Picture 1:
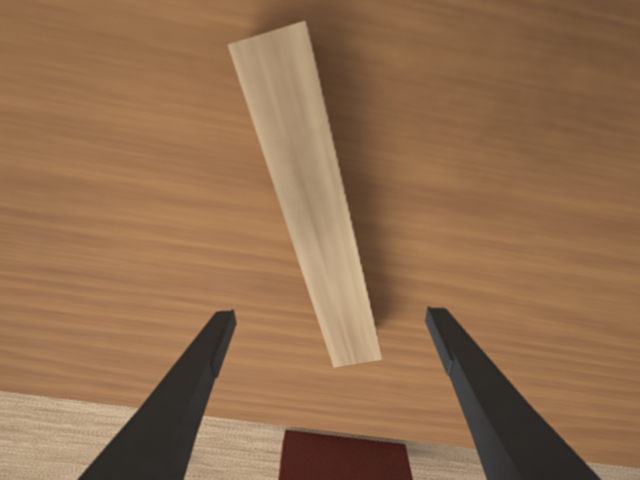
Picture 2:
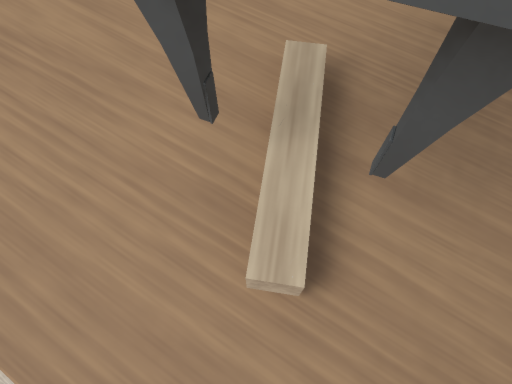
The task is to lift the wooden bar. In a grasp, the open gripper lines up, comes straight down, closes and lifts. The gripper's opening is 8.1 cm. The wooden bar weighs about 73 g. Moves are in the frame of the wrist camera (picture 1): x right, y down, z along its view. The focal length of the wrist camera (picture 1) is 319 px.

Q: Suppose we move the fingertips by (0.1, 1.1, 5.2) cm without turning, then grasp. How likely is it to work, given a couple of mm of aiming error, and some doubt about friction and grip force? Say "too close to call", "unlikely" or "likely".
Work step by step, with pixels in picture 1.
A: Open fingertips: (260, 314) and (397, 312)
Their height above the table: 1.2 cm
Way in: clear.
The fingers overlap it by 1.3 cm from their tips.
Width at the pads: 2.9 cm
Once gripped, the pads press on it about 10° from head-on.
Weight: about 73 g
Center of mass: (323, 228), 5.7 cm horizontally from the middle of where it's gripped
The pads can hold that.
Answer: likely

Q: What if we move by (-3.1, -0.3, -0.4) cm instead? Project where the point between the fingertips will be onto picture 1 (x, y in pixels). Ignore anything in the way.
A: (255, 311)

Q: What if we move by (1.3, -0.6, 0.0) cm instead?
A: (359, 300)

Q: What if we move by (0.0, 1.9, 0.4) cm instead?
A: (329, 356)

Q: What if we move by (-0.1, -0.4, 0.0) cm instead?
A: (326, 306)
